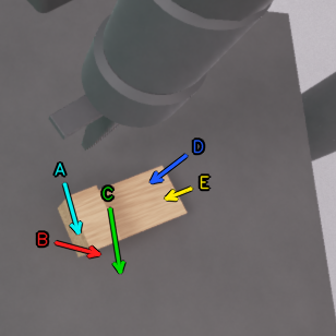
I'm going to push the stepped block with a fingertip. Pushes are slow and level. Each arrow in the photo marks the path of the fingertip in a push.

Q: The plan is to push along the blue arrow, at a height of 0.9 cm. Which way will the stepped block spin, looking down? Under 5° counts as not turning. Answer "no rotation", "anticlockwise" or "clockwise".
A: no rotation

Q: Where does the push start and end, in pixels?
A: From (185, 155) to (151, 181)
